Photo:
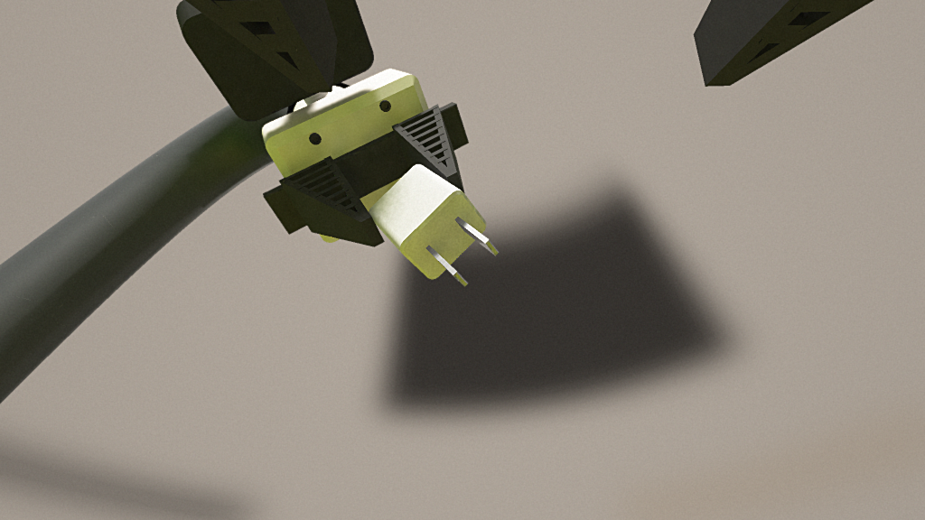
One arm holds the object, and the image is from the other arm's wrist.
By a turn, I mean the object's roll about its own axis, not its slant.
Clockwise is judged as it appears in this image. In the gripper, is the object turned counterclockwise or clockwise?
Counterclockwise
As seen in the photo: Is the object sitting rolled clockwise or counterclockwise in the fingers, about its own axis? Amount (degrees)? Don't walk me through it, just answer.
Counterclockwise, 17°
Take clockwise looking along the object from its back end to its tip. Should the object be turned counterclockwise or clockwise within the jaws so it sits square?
Counterclockwise
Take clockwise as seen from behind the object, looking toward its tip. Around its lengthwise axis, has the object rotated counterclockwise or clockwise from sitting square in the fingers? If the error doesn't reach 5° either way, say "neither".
Clockwise
